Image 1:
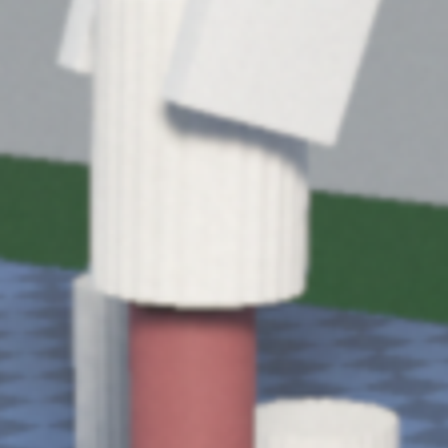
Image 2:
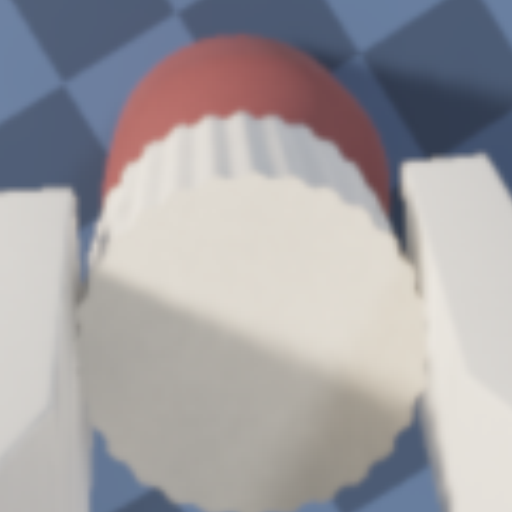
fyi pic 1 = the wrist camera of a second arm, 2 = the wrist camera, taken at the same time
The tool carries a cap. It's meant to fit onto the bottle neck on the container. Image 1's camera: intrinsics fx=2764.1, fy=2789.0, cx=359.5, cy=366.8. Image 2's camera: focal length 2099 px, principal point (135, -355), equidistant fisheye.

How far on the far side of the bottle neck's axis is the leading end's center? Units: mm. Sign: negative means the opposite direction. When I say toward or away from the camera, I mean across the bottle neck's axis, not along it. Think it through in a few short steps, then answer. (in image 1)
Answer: Leading end at (197, 283), bottle neck at (191, 299)
Gap along the axis ≈ 1.6 mm
Pushed straight on, it lands at (198, 302)
Its miss has a component of 3.3 px closer to the camera
Scale that way ≈ 2.31 px/mm
Offset = 3.3 / 2.31 = 1.4 mm
Answer: -1.4
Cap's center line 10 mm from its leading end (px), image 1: (200, 166)
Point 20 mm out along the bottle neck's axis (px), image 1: (189, 63)
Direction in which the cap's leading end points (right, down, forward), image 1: [-0.04, 0.98, 0.22]
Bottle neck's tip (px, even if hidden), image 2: (264, 253)
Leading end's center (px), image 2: (241, 257)
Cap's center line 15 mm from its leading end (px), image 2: (247, 309)
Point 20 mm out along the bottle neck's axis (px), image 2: (281, 311)
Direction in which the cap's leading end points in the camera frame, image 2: [0.03, 0.10, 0.99]
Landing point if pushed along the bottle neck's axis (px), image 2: (240, 253)
